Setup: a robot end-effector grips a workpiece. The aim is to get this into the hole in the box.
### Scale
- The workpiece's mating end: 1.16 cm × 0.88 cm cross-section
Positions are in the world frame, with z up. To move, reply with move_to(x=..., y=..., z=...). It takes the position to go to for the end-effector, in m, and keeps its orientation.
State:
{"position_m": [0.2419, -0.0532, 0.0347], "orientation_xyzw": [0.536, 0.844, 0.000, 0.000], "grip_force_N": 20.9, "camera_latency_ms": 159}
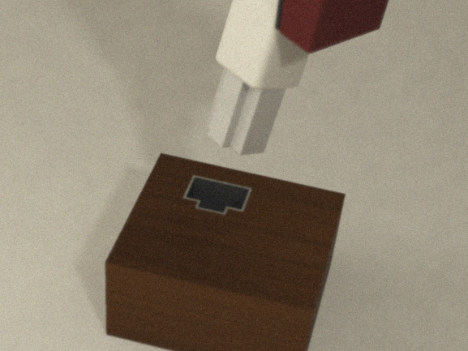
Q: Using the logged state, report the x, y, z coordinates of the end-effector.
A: [0.2419, -0.0532, 0.0347]
